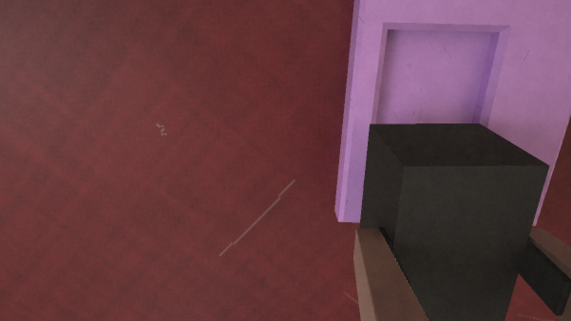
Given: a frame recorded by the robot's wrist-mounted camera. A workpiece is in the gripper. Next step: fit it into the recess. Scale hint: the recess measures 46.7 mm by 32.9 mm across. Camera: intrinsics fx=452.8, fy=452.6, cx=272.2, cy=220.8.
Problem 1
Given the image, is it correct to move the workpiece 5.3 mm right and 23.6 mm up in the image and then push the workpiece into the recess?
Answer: Yes. It's already straight, so go ahead.
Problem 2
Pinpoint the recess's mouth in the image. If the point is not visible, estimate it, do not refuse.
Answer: (431, 112)
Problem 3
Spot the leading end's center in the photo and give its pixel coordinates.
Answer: (413, 196)
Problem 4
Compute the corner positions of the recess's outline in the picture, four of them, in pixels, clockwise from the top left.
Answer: (389, 29), (503, 32), (467, 184), (369, 182)
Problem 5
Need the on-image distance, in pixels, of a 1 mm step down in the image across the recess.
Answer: 3.3
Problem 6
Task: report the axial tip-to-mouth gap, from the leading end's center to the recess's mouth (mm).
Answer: 10.4 mm
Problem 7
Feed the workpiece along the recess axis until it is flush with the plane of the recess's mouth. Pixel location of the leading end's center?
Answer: (404, 183)
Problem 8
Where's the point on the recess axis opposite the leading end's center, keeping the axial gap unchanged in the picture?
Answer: (443, 121)
